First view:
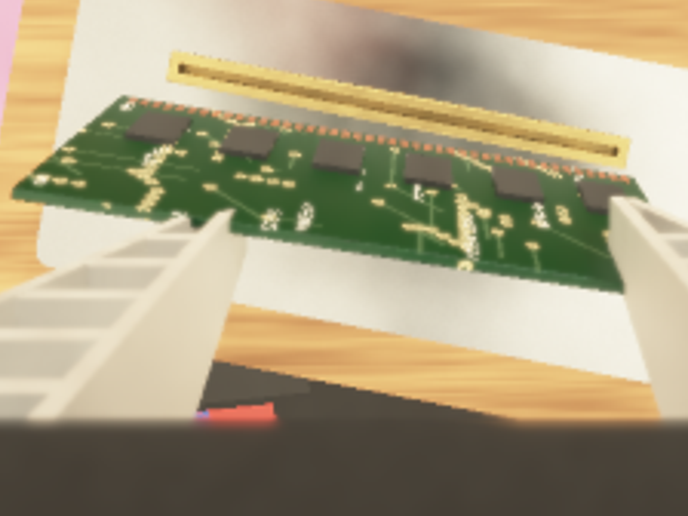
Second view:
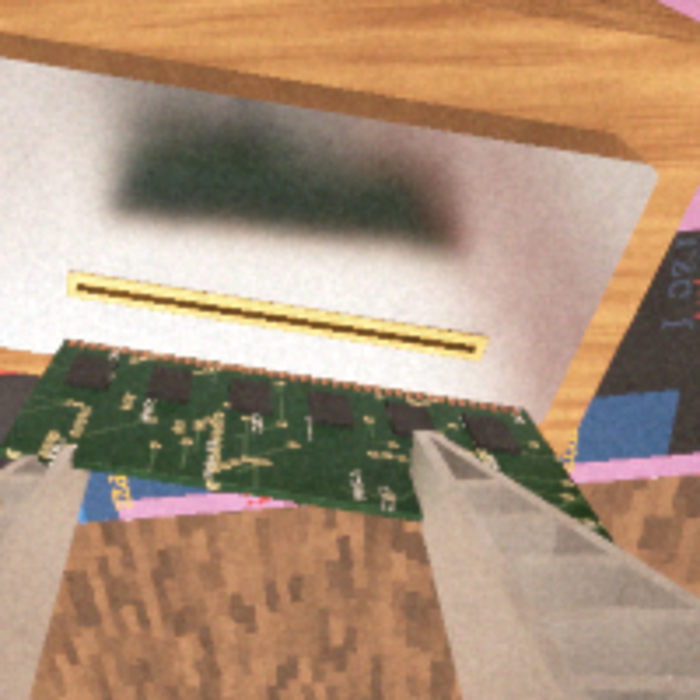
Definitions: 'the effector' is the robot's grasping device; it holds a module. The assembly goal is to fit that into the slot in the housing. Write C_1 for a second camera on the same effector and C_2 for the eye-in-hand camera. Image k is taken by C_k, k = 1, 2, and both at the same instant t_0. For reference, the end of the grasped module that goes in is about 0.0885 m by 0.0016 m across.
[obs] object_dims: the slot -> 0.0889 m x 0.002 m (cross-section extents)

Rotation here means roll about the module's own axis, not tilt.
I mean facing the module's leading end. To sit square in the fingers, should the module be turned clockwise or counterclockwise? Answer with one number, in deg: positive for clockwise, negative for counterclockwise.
9.4
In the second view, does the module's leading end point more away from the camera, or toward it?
Away
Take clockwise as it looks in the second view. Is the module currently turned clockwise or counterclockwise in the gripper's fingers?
Clockwise
